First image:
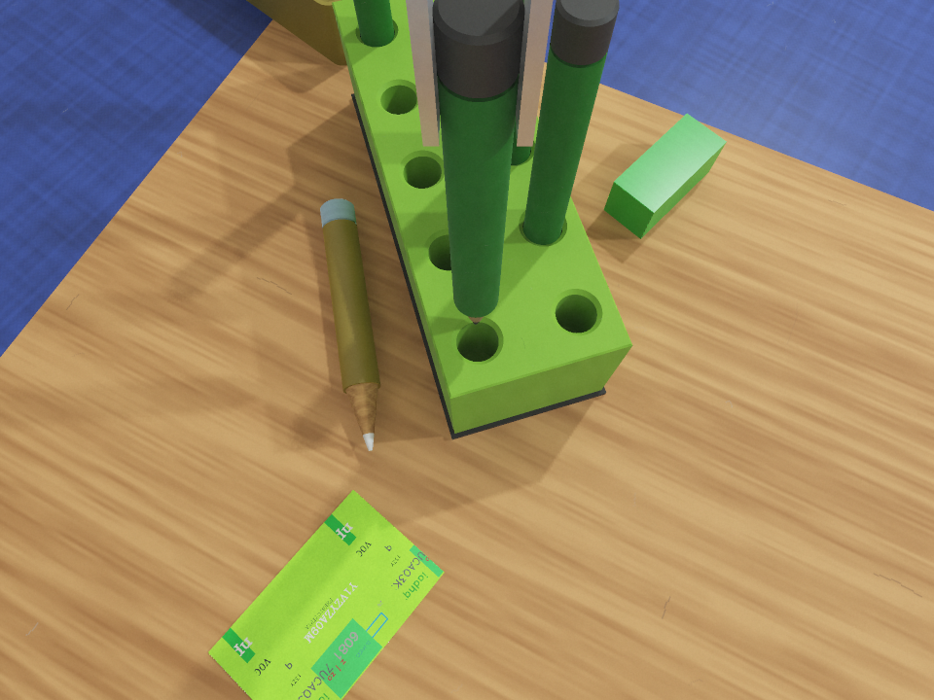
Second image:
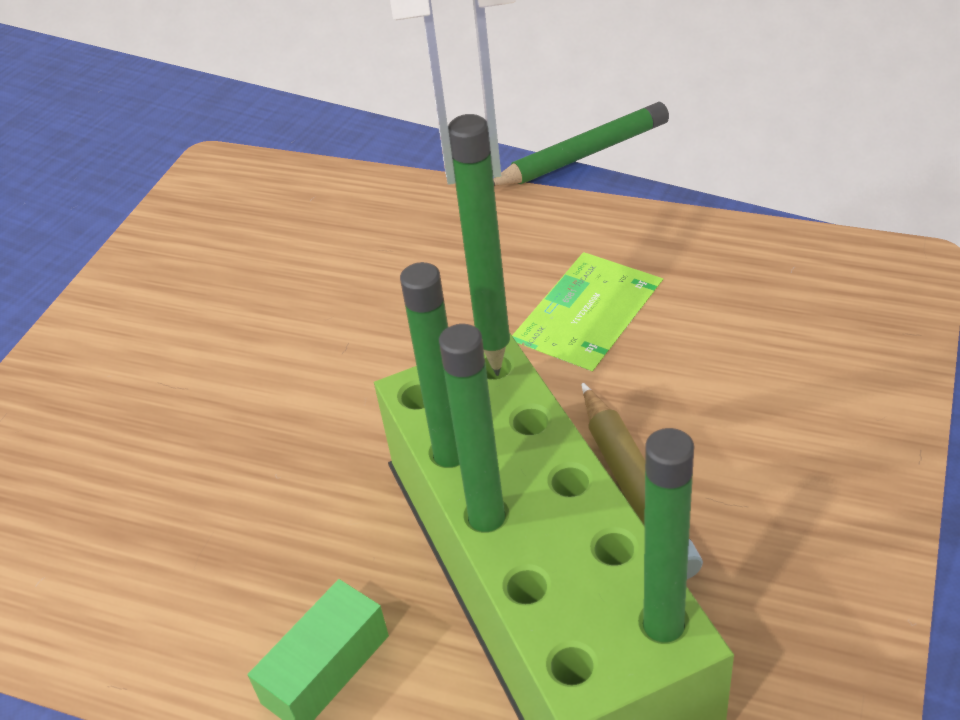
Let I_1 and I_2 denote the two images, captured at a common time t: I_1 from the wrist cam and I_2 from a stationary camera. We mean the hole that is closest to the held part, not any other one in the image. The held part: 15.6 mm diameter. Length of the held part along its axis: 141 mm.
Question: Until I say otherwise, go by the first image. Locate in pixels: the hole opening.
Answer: x=477, y=340
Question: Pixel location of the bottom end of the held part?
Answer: x=475, y=322
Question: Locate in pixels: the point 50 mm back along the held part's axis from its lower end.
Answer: x=476, y=260
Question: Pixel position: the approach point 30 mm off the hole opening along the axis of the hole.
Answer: x=478, y=308
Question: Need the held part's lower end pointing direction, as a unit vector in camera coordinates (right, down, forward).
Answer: [0.00, 0.34, 0.94]
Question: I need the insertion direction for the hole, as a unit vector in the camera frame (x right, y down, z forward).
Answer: [0.00, 0.34, 0.94]
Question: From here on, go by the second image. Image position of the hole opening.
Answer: x=494, y=364
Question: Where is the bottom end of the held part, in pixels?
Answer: x=497, y=374
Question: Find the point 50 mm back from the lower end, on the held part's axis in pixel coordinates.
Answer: x=488, y=296
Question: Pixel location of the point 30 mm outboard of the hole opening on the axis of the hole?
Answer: x=488, y=319
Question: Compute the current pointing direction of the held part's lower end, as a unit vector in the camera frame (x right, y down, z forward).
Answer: [0.09, 0.70, 0.70]
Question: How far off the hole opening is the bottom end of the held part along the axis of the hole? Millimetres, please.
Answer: 0.2 mm
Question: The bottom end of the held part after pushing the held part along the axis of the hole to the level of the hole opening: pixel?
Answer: x=497, y=375
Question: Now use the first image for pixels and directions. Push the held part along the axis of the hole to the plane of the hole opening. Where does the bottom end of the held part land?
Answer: x=475, y=322
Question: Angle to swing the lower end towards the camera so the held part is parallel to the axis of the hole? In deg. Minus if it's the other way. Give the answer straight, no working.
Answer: 0.0
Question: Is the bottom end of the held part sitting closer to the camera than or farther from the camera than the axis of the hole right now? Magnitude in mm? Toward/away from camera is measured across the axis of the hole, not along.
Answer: Farther, 7.0 mm
